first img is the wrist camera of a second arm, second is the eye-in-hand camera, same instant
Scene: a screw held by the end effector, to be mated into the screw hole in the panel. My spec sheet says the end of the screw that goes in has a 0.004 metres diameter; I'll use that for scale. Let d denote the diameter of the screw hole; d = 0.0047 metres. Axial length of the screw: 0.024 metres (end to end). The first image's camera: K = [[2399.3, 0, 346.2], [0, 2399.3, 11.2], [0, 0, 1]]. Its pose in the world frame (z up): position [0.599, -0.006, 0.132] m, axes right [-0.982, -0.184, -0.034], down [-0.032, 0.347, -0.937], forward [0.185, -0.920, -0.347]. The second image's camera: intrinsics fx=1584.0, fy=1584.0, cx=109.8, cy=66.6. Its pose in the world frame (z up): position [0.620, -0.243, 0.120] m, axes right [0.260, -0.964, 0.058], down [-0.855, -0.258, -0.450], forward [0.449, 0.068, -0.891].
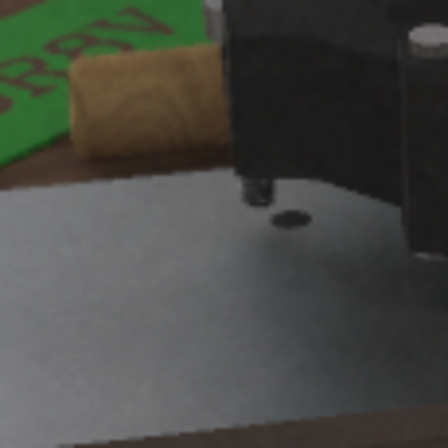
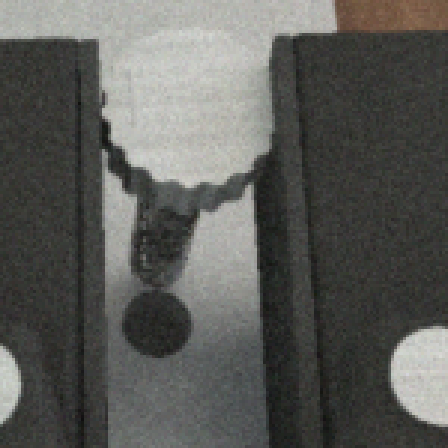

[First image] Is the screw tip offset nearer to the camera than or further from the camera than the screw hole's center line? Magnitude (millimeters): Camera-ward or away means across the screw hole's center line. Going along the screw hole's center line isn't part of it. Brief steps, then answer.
The first image: bottom at [258, 202], screw hole at [291, 219]
The second image: bottom at [156, 260], screw hole at [157, 323]
Let g be the gap along the axis, d the offset away from the first image's camera, and s the offset to the right in the first image
s ≈ -3.6 mm
In the first image it looks 2.1 mm out along the axis: 0.9 g + 0.43 d = 2.1
In the second image it looks -1.2 mm across the axis (right is positive): 0.97 d + 0.24 s = -1.2
Solving: g = 2.5 mm, d = -0.3 mm
Final answer: 0.3 mm nearer
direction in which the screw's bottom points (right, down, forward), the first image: [0.03, 0.93, 0.35]
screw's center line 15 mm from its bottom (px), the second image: [176, 172]
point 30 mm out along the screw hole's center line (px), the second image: [207, 141]
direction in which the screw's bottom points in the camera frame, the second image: [-0.05, 0.45, 0.89]
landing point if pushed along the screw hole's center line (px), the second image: [153, 273]
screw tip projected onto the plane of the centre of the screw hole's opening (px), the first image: [259, 222]
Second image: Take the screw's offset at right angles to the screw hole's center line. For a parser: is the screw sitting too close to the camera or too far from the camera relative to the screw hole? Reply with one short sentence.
It is too far from the camera.
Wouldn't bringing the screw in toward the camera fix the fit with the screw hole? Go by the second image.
Yes
